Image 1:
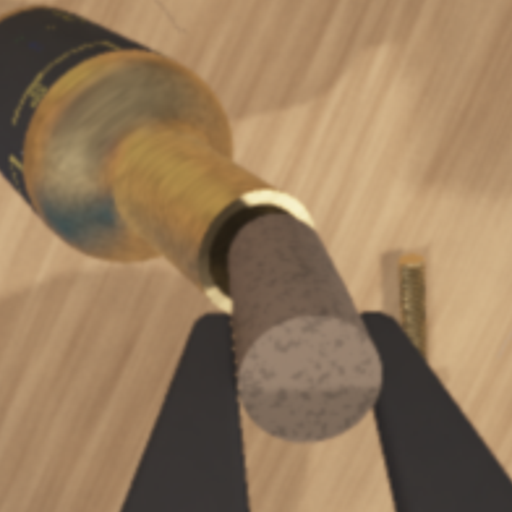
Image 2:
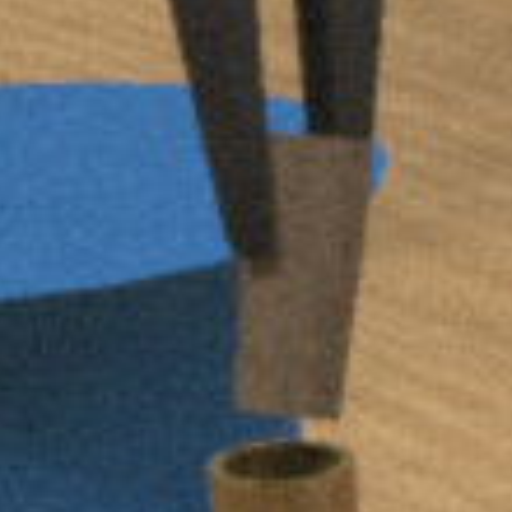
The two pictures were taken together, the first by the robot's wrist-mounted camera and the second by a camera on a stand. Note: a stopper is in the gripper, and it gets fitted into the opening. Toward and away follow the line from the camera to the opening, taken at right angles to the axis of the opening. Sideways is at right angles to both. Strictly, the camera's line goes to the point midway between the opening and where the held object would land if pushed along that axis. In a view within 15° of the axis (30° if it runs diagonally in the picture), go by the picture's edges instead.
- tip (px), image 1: (276, 259)
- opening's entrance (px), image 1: (258, 254)
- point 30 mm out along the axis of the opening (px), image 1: (400, 361)
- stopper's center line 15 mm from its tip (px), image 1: (293, 319)
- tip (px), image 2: (286, 416)
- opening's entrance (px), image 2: (281, 461)
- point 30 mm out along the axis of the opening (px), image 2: (257, 168)
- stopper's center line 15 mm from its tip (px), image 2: (300, 264)
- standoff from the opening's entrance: 5 mm
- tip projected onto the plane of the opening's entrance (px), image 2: (290, 462)
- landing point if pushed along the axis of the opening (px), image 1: (257, 244)
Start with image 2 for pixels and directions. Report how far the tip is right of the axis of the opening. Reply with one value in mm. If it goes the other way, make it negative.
1
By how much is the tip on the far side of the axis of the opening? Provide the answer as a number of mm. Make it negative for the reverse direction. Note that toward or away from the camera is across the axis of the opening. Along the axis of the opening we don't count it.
-1
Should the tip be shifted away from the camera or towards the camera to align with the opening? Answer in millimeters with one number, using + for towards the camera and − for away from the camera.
-1
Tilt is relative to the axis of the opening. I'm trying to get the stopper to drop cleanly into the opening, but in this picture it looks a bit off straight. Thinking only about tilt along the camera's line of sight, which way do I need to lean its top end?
Toward the camera
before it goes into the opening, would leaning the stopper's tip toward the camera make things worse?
yes
